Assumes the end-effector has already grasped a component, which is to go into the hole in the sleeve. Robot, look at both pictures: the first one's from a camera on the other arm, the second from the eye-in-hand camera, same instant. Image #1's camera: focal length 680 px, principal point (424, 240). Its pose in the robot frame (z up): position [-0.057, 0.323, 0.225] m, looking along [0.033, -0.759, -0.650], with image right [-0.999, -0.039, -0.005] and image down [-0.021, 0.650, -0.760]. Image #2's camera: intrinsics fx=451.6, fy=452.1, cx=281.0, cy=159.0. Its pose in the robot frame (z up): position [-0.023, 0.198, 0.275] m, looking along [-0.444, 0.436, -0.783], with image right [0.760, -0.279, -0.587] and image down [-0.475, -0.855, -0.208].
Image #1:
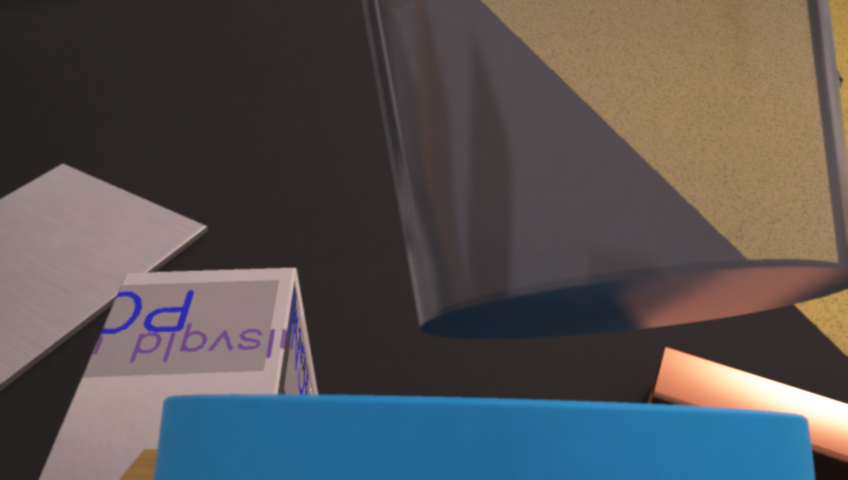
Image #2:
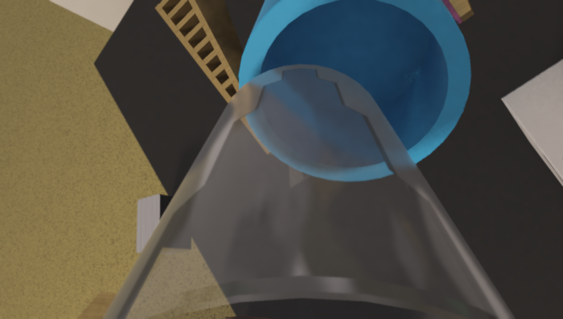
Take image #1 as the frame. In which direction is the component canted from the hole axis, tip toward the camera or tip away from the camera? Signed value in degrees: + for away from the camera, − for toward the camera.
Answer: 2

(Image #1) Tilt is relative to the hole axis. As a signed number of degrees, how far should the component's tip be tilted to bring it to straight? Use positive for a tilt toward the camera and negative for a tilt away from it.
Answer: +2°
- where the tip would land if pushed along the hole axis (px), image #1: (629, 413)
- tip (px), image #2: (301, 144)
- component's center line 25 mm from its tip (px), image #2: (302, 190)

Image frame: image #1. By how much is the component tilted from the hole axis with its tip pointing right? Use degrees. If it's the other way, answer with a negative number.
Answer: 6

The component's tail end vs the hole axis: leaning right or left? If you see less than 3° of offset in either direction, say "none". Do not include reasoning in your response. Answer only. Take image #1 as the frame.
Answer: left
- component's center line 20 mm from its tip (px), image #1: (602, 165)
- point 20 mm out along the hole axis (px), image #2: (352, 126)
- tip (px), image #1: (624, 312)

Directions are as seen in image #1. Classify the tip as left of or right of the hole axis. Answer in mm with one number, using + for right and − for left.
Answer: 18.9
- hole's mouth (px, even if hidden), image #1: (474, 408)
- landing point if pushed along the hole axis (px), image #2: (303, 123)
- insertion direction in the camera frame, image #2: [0.10, -0.59, 0.80]
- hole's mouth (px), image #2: (350, 93)
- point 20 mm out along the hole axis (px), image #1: (475, 252)
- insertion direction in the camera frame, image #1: [-0.03, 0.97, -0.26]
